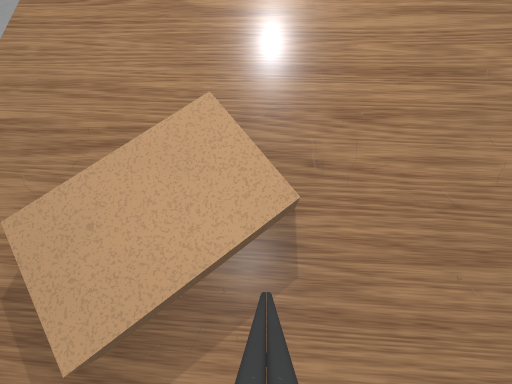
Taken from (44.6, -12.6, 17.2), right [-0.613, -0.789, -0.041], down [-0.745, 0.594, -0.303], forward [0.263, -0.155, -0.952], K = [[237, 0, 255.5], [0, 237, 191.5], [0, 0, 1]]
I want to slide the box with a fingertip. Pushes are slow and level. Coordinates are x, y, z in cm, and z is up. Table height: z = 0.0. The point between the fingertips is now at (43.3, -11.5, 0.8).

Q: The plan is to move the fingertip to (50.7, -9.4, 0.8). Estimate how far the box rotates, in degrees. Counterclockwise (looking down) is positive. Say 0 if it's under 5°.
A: 0

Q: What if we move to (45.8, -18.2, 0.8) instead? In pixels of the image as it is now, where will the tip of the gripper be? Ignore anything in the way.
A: (318, 201)
